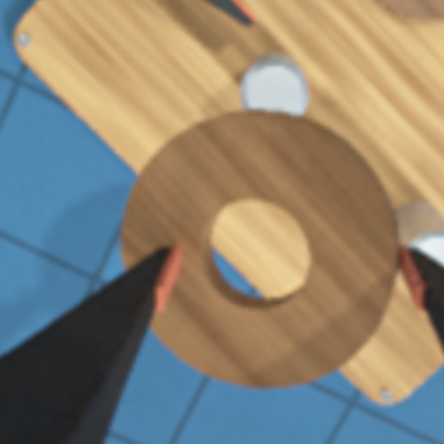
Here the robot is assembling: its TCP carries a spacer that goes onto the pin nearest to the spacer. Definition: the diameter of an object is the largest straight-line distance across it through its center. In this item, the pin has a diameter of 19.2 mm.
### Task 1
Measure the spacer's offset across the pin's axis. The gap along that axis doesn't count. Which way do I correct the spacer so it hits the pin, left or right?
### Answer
right

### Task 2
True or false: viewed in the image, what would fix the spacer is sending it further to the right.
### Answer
True

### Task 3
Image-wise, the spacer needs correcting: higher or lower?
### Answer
Higher
